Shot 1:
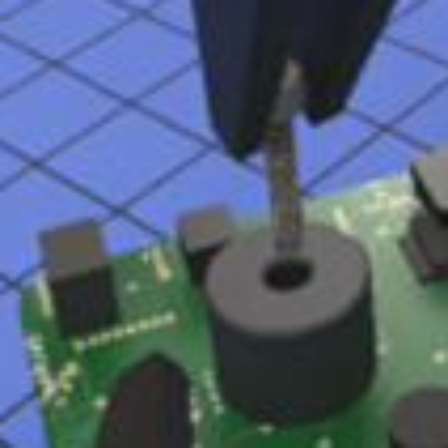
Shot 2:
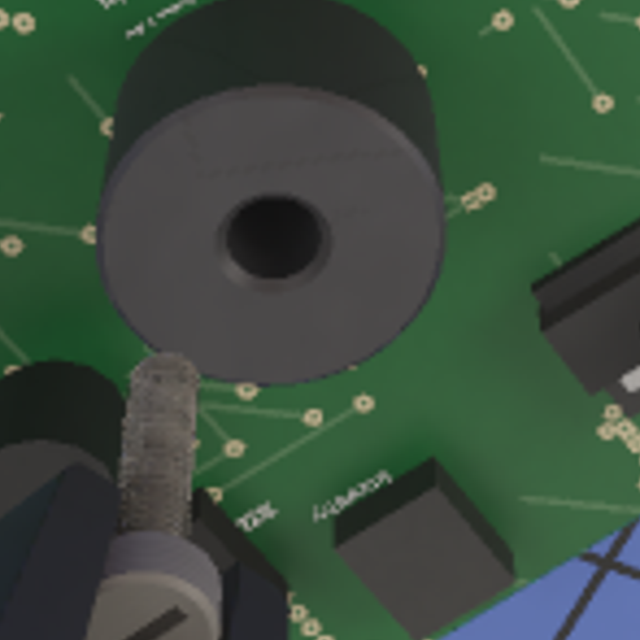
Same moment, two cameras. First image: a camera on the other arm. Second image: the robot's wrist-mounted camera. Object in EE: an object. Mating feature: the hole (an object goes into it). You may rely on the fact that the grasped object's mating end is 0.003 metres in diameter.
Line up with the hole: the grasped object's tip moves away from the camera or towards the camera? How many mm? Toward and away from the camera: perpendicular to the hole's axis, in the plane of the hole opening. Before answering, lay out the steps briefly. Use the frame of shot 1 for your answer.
Shot 1: tip at [290, 243], hole at [287, 272]
Shot 2: tip at [164, 379], hole at [274, 243]
Let g be the gap along the axis, d the offset away from shot 1's camera, and s the offset to the right in shot 1
s ≈ 0.6 mm
In shot 1 it looks 2.5 mm out along the axis: 0.76 g + 0.65 d = 2.5
In shot 2 it looks -4.5 mm across the axis (right is positive): 0.92 d + 0.4 s = -4.5
Solving: g = 7.7 mm, d = -5.2 mm
Answer: 5.2 mm away

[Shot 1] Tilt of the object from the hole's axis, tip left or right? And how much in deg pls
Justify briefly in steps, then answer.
Tip at [290, 243]
10 mm back along its center line: [280, 155]
If it were straight, that would be at [280, 155]
The difference has a component of 0.0 px right
At about 11.36 px/mm, that's 0.0 / 11.36 = 0.0 mm
Its rear end leans asin(0.0 / 10) = 0° that way
Answer: 0°
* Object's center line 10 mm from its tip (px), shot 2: [152, 510]
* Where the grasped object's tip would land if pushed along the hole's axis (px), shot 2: [173, 293]
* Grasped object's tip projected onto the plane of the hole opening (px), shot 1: [297, 308]
